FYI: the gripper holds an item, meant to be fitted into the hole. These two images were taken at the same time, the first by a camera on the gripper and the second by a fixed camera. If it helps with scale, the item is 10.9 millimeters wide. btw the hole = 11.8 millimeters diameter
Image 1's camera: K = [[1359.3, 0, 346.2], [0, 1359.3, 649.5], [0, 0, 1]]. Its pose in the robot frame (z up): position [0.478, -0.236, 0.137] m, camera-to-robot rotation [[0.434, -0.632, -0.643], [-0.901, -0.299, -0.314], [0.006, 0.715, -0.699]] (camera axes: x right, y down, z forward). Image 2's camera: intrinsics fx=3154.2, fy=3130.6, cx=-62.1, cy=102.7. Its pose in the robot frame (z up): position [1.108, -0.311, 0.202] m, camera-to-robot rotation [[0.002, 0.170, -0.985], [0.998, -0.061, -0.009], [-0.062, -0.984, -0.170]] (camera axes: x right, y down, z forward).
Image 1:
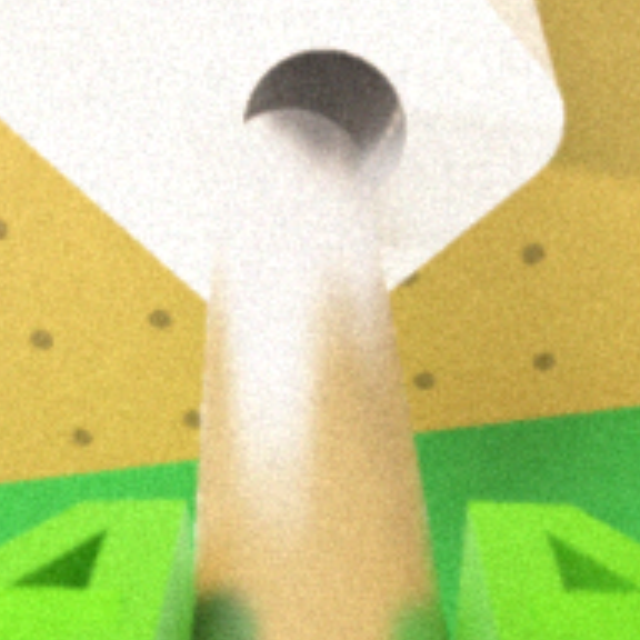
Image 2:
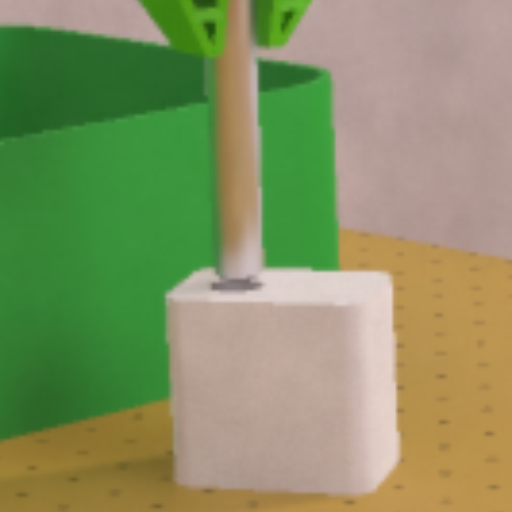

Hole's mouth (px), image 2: (236, 285)
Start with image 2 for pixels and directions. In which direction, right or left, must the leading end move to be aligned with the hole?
Left
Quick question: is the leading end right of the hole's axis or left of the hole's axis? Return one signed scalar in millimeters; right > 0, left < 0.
1
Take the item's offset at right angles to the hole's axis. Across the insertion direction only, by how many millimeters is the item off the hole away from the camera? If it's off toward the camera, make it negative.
+4 mm
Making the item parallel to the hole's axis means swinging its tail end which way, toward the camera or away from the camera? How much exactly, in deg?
Away, 7°
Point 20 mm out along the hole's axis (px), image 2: (231, 196)
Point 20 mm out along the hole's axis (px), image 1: (323, 277)
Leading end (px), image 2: (238, 274)
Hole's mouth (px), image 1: (324, 131)
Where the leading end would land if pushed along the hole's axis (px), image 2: (238, 281)
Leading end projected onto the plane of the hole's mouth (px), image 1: (291, 170)
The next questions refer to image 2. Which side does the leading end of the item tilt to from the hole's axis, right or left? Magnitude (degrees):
Left, 1°
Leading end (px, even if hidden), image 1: (291, 181)
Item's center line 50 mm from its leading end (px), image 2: (231, 56)
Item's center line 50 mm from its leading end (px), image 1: (316, 602)
